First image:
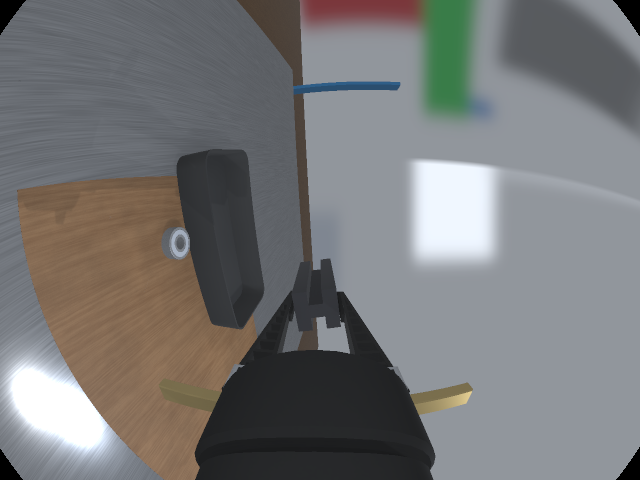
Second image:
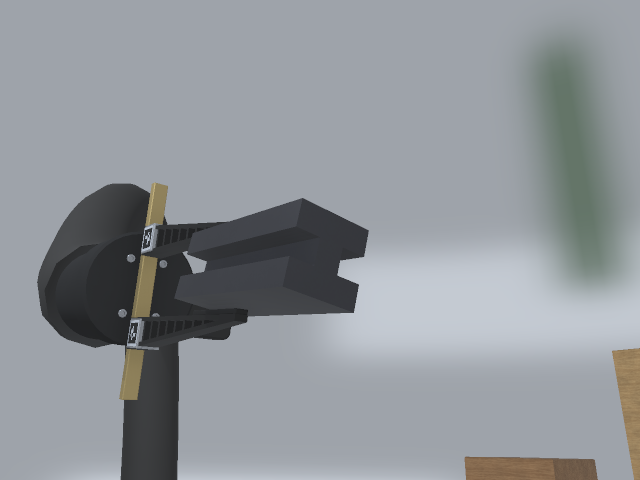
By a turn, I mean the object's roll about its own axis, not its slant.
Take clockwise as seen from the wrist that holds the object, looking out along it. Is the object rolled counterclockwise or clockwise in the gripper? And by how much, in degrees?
counterclockwise, 9°
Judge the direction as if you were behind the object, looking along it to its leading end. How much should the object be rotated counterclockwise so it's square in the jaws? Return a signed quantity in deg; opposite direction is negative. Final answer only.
-9
